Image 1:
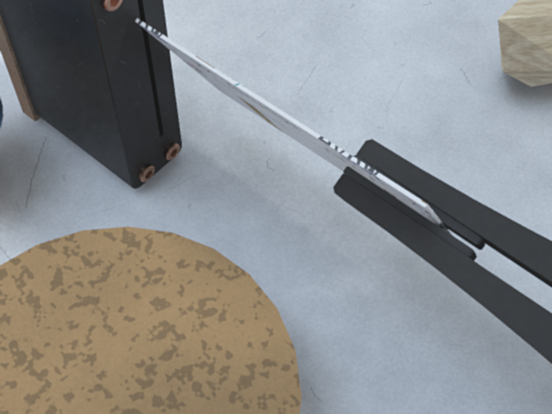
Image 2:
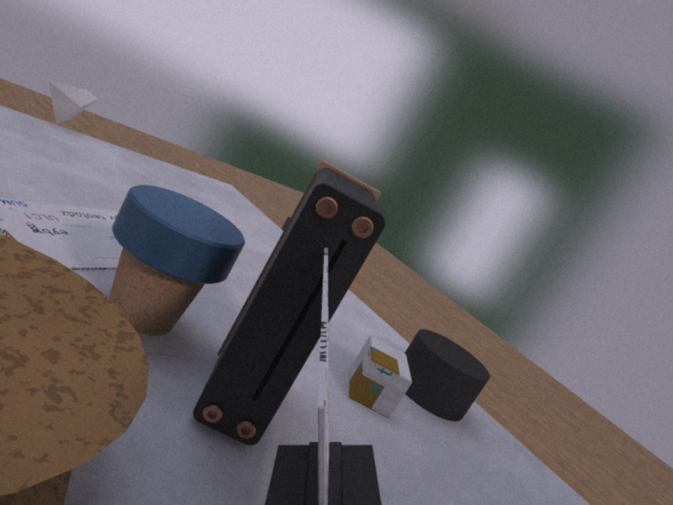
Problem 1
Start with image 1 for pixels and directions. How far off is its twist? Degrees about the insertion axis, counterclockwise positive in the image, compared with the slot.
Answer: +29
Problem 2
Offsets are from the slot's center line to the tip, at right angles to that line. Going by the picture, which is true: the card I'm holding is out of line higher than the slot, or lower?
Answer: higher
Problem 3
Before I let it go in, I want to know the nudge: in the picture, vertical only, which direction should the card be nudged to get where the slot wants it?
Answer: Down
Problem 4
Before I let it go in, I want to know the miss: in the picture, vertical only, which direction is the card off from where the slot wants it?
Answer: Up
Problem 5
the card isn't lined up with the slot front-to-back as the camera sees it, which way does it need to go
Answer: forward, toward the camera
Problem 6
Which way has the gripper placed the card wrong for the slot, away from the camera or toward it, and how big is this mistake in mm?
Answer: Away from the camera, 4.9 mm.
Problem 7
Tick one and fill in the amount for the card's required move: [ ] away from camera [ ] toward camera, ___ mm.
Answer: Toward camera, 4.9 mm
